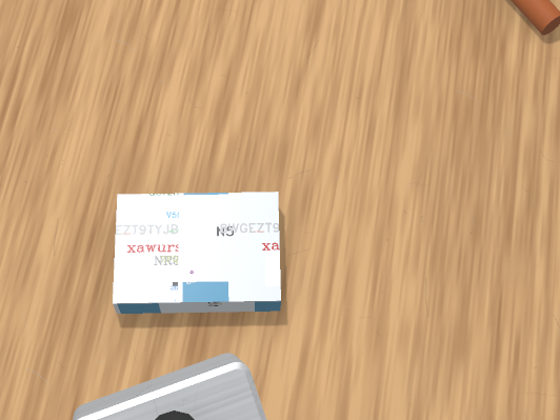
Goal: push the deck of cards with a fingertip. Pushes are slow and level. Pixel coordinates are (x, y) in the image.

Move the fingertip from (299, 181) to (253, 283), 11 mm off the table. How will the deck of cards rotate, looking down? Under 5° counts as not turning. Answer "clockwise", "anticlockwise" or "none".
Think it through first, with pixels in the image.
In the image, it goes mostly down.
The center of mass is at (198, 252).
The push's line passes right of the center of mass.
Pushing down, right of the center of mass, turns it clockwise.
Answer: clockwise
